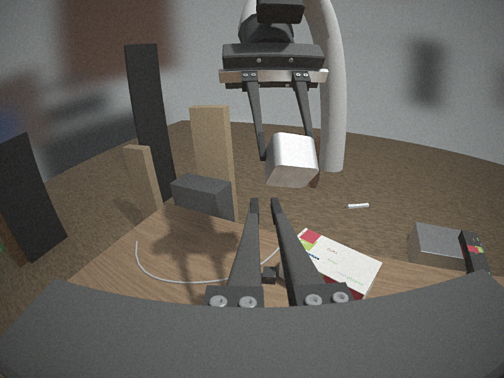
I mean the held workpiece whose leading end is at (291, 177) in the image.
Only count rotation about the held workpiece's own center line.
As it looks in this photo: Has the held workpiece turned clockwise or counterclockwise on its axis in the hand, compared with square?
clockwise
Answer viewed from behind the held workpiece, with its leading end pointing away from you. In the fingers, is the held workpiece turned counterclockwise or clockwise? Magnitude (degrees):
counterclockwise, 12°
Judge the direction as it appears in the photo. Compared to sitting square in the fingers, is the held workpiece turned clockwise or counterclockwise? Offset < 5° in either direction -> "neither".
clockwise
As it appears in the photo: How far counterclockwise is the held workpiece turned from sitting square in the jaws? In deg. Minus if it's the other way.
-12
